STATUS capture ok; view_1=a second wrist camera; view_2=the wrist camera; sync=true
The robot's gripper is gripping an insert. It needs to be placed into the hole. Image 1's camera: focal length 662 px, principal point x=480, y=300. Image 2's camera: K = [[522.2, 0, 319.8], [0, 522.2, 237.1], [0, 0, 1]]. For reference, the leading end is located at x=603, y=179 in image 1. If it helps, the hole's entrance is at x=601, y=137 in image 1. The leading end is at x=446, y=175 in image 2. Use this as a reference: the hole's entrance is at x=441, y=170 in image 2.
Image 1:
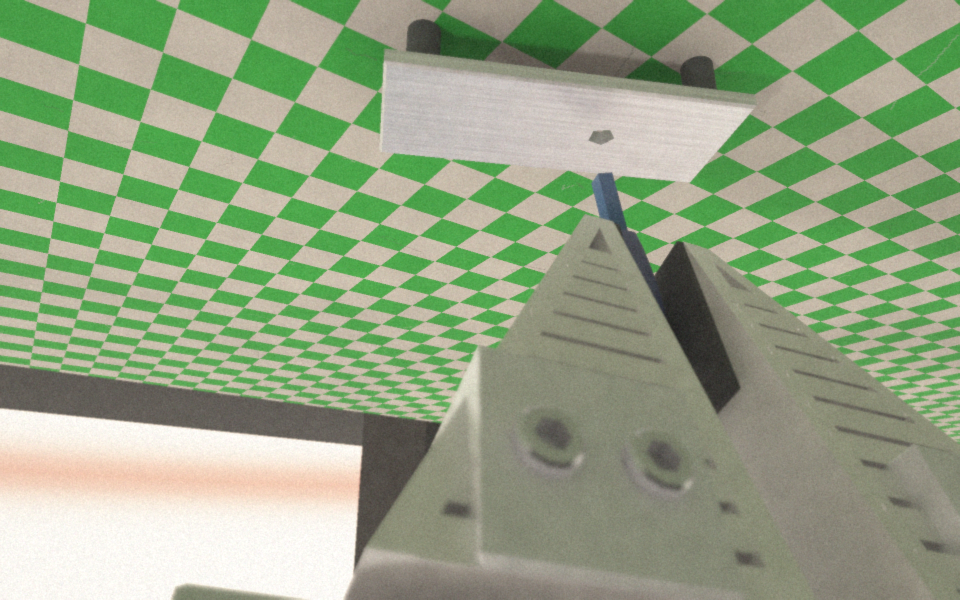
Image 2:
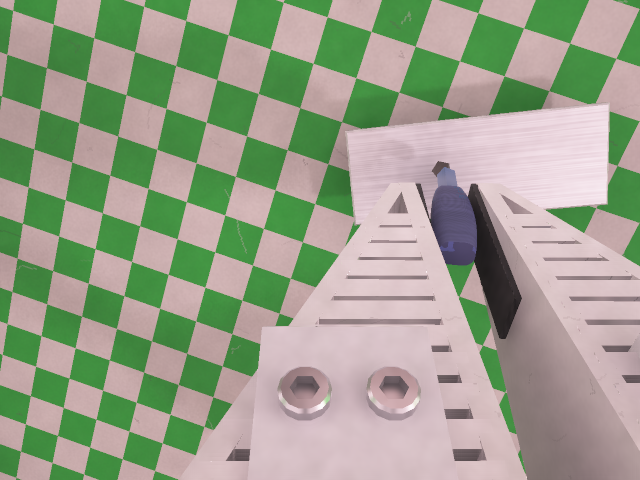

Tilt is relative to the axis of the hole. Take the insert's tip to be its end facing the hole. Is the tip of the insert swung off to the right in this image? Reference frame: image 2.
Yes.
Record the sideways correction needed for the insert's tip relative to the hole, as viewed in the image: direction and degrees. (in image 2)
Left, 3°
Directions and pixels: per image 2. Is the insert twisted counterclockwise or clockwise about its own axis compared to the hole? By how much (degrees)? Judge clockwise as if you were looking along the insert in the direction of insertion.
9° clockwise
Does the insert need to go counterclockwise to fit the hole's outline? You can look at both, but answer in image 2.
Yes
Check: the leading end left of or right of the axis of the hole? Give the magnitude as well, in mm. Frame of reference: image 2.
0.2 mm right
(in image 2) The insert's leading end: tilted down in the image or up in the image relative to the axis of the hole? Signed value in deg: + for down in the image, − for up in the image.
-11
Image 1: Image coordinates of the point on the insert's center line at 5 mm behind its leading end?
x=609, y=204
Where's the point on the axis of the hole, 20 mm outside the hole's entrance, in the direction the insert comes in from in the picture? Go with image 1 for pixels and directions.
x=610, y=252
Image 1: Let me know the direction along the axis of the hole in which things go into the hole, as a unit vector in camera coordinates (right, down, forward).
[0.00, -0.93, 0.37]
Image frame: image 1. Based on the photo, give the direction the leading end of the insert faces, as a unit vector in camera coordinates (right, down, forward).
[-0.10, -0.85, 0.52]
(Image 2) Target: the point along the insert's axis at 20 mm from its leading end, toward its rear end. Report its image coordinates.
x=451, y=214
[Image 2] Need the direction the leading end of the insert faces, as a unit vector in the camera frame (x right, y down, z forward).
[0.17, -0.44, 0.88]
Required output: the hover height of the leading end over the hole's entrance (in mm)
7.7
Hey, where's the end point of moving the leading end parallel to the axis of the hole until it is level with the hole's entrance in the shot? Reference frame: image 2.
x=442, y=169
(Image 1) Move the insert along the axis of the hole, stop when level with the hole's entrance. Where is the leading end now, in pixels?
x=600, y=137
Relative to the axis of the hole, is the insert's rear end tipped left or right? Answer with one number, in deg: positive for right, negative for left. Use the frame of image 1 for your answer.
8
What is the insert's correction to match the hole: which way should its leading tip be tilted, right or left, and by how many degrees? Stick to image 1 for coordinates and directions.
Right, 8 degrees
